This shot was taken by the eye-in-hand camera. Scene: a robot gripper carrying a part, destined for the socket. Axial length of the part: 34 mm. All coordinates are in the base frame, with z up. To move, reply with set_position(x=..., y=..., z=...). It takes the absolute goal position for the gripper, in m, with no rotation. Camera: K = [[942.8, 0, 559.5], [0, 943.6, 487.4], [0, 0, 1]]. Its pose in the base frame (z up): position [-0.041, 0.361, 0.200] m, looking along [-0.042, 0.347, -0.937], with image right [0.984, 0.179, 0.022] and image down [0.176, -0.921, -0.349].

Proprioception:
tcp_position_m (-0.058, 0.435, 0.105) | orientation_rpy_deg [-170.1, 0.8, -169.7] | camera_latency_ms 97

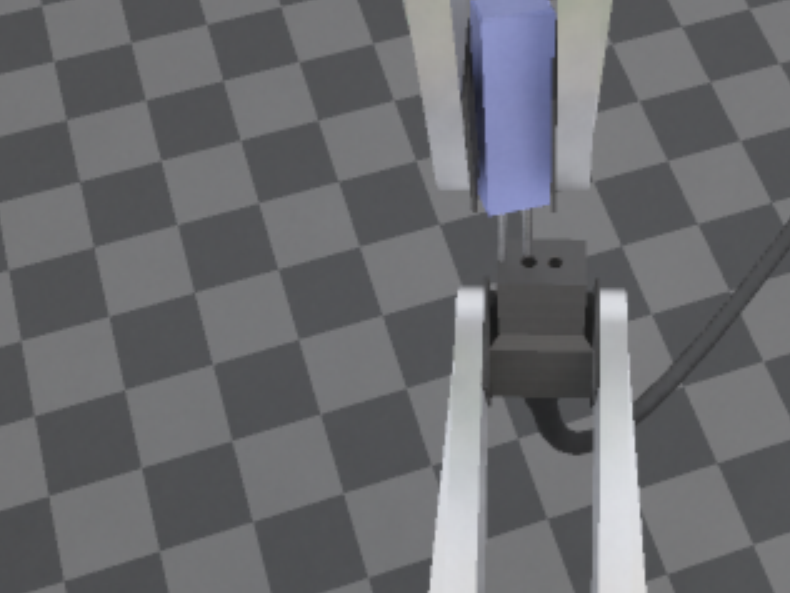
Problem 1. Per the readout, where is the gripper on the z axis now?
0.105 m
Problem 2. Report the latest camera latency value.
97 ms
